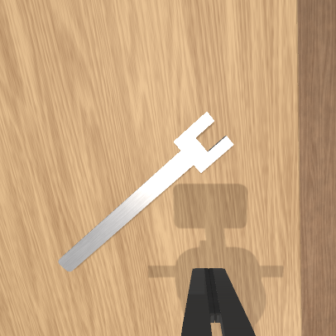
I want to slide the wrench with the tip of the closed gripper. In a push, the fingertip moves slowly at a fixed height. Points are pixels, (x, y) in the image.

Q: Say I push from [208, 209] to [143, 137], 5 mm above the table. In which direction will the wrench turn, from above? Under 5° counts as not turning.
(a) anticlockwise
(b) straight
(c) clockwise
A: a
